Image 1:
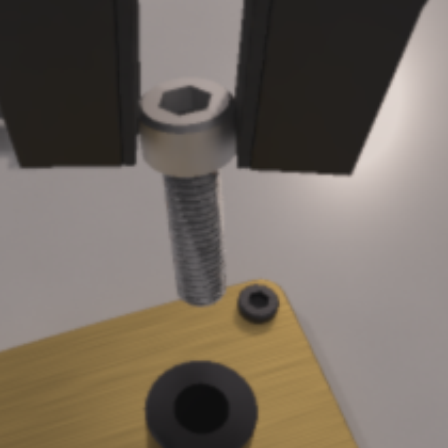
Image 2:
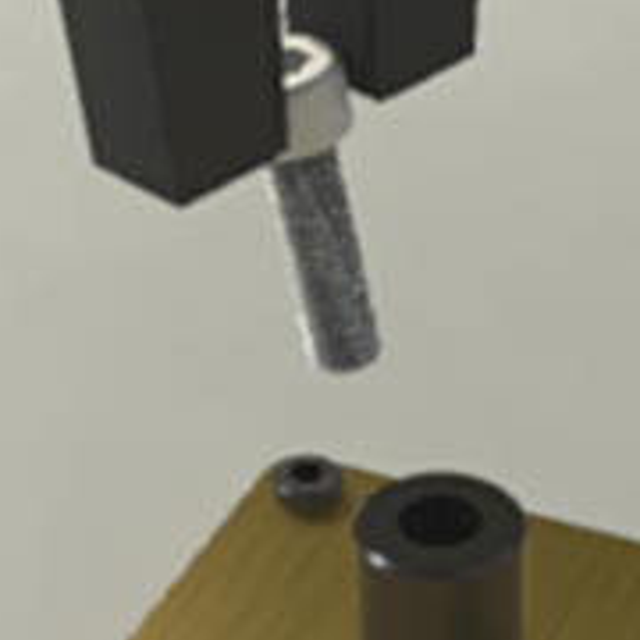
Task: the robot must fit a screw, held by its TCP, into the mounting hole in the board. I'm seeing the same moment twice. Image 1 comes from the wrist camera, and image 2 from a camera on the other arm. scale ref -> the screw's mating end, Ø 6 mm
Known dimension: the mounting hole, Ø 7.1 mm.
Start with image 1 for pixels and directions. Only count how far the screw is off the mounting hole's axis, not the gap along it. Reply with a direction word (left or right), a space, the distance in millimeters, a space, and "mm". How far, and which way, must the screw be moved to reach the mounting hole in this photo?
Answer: right 1.2 mm
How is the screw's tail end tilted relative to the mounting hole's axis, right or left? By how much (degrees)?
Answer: 6.2 deg left
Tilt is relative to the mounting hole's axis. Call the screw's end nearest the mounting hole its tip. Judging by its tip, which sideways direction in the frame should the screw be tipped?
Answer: Left
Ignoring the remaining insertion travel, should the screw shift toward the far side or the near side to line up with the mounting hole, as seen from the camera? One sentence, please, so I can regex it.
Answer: It should shift toward the near side.
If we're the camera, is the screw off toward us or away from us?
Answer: away from us
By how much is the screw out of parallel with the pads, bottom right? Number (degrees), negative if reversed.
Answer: 5.7
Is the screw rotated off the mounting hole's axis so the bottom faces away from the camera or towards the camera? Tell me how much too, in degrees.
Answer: 7.3 deg towards
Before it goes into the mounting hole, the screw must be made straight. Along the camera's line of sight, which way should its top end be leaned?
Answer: Toward the camera
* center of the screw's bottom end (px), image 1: x=201, y=289
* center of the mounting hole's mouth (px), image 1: x=201, y=408
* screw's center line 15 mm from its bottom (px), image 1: x=193, y=192
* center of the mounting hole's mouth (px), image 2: x=440, y=521
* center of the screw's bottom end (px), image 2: x=347, y=355
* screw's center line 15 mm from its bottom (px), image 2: x=309, y=195
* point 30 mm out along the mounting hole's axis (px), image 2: x=436, y=202
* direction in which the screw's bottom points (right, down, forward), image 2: [0.19, 0.79, 0.58]
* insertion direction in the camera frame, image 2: [0.02, 0.79, 0.61]
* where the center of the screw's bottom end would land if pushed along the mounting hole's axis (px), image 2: x=351, y=475
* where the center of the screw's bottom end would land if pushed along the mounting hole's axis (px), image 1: x=197, y=341
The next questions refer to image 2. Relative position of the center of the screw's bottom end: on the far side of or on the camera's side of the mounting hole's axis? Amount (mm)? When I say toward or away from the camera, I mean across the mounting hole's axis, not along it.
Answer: 6.4 mm to the far side
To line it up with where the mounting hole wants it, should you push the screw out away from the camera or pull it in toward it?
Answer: Pull in
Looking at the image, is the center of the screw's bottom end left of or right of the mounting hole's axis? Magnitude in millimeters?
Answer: 7.2 mm left
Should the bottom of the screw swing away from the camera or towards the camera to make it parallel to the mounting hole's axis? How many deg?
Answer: 1.4 deg away
